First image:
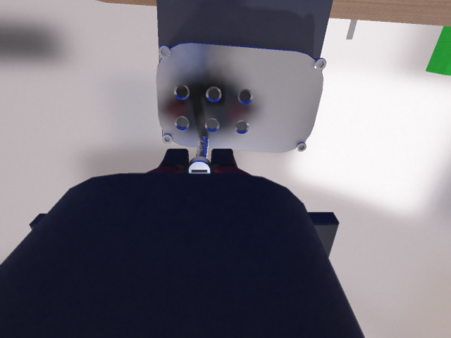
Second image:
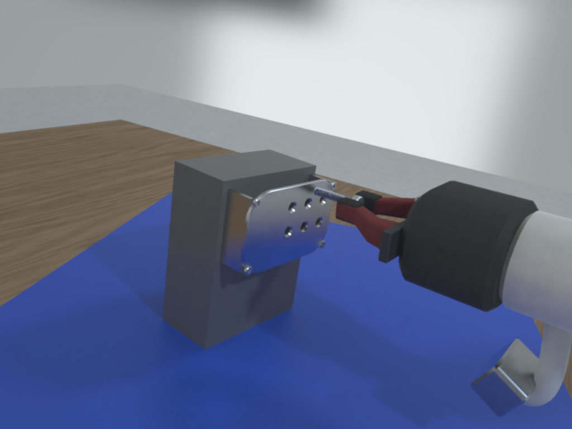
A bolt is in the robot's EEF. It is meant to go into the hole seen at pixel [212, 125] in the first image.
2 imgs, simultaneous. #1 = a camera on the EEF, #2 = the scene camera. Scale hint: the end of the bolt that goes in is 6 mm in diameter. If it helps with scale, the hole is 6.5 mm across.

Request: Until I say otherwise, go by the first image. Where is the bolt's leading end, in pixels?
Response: [203, 140]

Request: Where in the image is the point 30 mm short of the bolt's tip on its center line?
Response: [200, 164]

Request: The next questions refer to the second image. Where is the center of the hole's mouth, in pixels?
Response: [308, 203]

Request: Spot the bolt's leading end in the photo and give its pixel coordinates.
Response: [316, 191]

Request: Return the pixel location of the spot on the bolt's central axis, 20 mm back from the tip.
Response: [339, 198]

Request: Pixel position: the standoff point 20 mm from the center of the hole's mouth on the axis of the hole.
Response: [330, 212]

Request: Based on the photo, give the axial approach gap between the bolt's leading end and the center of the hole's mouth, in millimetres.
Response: 2 mm

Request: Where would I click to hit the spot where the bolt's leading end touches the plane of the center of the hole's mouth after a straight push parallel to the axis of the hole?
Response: [314, 190]

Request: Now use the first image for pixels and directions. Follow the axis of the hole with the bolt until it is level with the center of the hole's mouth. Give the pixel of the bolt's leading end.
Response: [204, 139]

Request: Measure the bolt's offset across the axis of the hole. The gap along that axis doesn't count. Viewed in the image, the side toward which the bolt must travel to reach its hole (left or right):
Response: Right

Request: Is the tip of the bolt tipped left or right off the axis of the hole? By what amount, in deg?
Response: 0°

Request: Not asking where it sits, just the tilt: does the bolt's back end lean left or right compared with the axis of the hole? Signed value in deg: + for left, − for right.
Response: 0

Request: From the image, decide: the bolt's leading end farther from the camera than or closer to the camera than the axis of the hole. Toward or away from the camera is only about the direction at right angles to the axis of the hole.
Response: farther

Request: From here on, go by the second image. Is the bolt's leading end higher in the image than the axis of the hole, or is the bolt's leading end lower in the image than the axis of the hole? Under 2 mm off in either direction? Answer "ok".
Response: higher

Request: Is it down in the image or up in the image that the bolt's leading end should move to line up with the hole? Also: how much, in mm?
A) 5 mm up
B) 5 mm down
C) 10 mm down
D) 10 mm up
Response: C

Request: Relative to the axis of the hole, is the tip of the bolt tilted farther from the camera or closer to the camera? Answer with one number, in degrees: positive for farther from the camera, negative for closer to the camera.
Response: 1
